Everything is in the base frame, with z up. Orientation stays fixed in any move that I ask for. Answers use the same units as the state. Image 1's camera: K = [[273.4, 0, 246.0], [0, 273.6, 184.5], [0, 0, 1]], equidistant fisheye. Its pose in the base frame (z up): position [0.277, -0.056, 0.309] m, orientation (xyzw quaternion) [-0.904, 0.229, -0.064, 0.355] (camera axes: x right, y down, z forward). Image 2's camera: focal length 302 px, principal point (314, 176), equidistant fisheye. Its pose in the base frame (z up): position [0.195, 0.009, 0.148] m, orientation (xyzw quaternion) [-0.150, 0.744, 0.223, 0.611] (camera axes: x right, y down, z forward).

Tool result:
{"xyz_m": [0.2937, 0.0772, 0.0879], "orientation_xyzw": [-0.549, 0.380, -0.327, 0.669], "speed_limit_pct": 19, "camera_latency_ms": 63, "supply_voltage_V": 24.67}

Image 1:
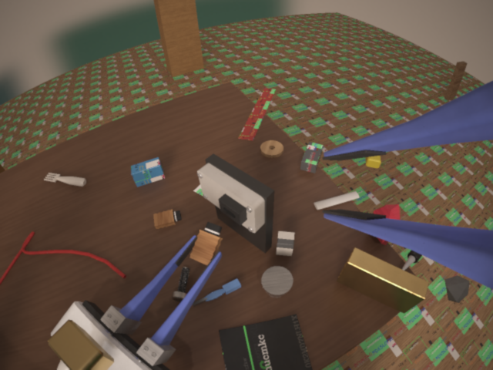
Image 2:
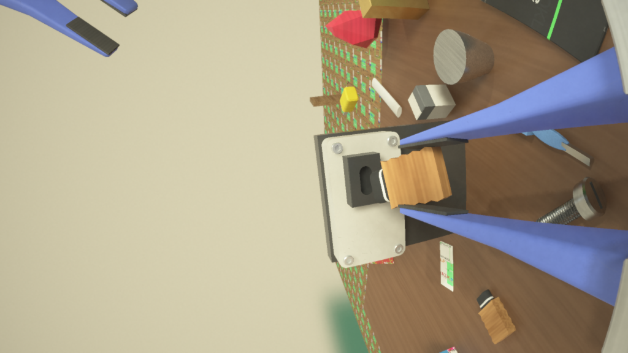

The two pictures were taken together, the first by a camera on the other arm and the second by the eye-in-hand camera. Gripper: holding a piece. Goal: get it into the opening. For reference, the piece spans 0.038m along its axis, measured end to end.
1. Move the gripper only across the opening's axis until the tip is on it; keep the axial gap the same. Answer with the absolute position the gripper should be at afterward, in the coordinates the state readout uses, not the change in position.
[0.2936, 0.0774, 0.0861]
